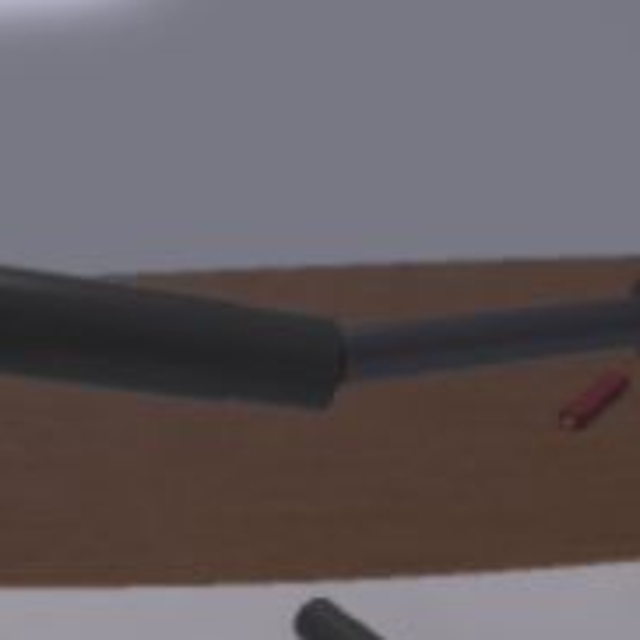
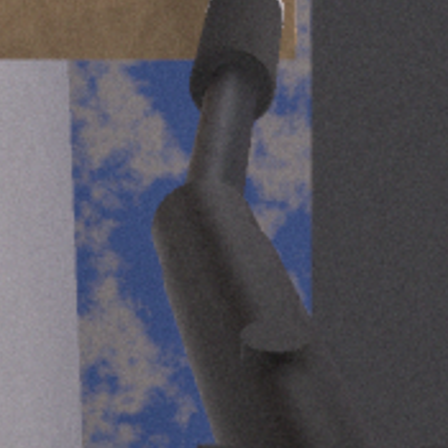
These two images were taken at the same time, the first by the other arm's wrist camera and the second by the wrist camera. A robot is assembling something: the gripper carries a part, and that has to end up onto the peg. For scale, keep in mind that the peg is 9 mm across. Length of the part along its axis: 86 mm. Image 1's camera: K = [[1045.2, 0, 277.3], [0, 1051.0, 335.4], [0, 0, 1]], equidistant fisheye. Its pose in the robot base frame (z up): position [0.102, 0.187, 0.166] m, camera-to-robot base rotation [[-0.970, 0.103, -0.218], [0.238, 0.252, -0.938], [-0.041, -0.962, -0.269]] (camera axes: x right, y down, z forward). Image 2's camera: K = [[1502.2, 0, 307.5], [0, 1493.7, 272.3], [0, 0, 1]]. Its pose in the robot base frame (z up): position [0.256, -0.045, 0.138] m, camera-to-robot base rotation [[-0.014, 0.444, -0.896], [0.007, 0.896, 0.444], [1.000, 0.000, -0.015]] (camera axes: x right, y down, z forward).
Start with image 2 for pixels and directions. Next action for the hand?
Tilt the part's tail end 13° to the left and 4° further from the camera, pivoting on its leading end. Move the part 0.7 mm to the right and 1.1 mm nearer to the camera. Then guide it straight on.
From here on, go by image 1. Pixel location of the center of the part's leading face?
(327, 364)
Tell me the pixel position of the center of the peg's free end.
(336, 355)
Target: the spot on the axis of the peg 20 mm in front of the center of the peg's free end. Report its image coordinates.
(205, 370)
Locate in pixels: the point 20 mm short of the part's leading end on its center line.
(196, 347)
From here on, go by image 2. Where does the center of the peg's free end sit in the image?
(209, 215)
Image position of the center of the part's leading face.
(202, 226)
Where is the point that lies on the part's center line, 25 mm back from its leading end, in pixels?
(234, 302)
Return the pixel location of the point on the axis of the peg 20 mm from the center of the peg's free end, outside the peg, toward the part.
(198, 277)
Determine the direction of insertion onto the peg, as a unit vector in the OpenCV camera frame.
[0.01, -0.44, 0.90]
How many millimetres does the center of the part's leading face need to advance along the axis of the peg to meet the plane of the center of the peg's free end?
1.8 mm
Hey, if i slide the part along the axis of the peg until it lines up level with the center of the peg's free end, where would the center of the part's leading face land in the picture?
(203, 221)
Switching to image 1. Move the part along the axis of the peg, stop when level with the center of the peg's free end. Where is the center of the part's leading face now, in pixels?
(338, 363)
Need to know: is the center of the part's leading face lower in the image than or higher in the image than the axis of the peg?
Lower
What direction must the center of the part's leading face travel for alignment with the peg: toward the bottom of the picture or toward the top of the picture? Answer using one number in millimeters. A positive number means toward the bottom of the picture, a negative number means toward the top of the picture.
-1.2
